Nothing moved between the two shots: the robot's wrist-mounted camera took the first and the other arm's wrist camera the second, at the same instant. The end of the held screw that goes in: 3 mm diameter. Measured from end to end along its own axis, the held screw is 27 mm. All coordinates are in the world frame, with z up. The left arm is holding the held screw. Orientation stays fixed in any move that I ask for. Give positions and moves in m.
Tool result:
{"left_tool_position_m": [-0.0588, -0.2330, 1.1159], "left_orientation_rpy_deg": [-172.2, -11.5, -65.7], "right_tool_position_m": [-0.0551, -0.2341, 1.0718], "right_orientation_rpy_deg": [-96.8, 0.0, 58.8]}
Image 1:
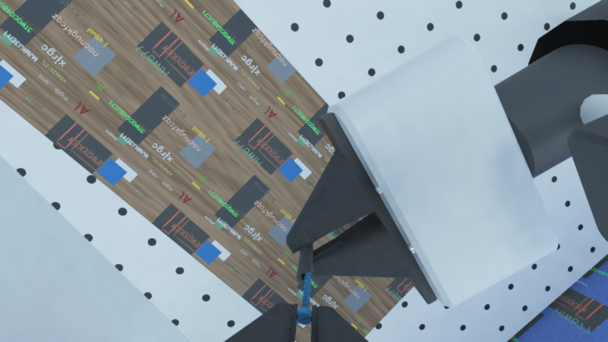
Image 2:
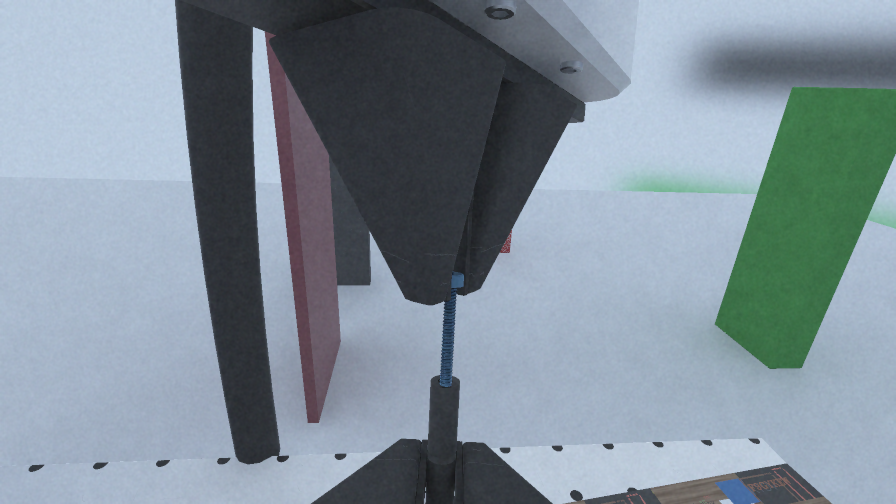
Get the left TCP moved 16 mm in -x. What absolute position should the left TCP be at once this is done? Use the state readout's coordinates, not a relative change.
[-0.0748, -0.2330, 1.1159]
